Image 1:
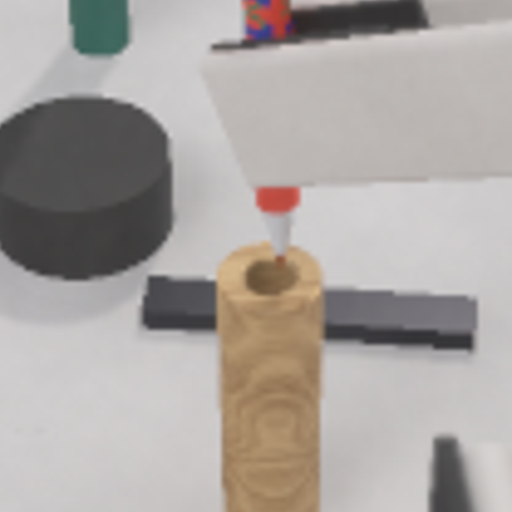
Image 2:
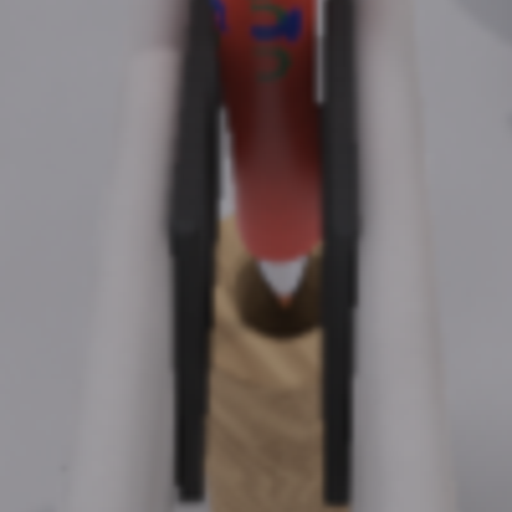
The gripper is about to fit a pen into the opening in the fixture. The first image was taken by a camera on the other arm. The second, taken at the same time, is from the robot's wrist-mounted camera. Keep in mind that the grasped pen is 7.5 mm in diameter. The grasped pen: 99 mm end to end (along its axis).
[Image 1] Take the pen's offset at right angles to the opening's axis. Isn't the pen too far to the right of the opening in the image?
Yes
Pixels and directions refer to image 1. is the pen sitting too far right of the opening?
yes
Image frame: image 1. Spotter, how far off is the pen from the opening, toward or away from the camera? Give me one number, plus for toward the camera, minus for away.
+1.1 mm
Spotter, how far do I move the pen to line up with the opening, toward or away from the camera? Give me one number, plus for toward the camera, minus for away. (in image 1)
-1.1 mm
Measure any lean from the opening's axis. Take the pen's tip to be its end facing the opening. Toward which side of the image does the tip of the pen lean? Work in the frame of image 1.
Right
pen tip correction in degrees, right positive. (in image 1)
-2
